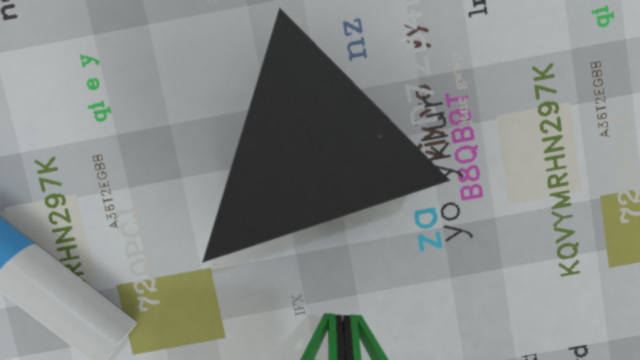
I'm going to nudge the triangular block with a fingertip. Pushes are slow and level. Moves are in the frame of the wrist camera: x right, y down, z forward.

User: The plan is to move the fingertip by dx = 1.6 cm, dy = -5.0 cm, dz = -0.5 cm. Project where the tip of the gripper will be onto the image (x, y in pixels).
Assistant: (406, 133)

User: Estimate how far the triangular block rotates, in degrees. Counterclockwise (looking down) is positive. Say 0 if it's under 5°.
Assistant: 31

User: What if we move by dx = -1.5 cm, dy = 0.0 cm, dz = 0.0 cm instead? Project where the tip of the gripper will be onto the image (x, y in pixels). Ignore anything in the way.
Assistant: (287, 320)

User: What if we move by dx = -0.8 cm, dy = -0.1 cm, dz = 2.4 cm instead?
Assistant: (314, 295)
